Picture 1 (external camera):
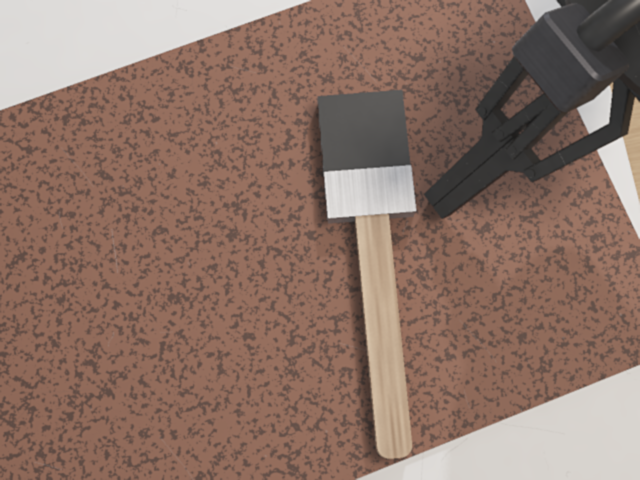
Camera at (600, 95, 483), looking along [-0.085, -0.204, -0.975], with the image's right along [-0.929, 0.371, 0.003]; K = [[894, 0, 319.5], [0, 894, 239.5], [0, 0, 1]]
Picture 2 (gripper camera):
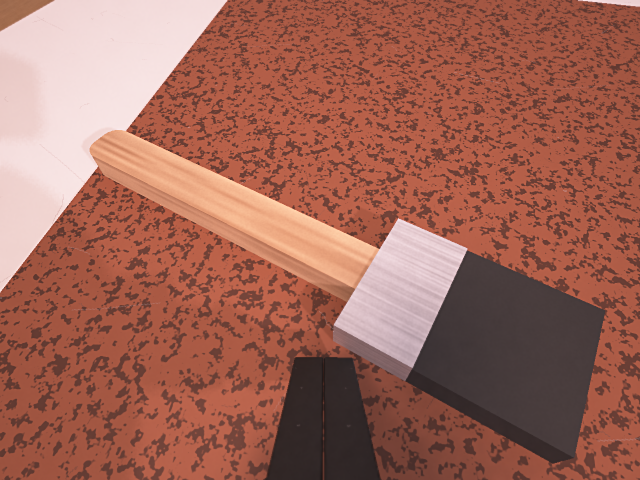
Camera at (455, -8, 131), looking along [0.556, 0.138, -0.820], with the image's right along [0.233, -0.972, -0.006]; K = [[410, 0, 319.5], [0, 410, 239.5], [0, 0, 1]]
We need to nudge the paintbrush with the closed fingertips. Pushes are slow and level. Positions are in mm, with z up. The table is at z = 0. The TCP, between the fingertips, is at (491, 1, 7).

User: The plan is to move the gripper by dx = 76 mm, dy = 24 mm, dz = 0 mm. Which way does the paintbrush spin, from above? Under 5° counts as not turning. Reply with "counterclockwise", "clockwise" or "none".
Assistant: clockwise

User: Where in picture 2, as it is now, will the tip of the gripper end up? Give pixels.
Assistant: (309, 178)

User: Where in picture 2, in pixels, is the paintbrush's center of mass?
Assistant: (350, 269)

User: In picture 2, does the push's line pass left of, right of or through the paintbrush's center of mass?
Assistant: Left of it

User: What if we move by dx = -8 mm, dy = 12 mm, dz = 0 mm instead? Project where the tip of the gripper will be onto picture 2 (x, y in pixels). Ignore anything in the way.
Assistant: (275, 392)
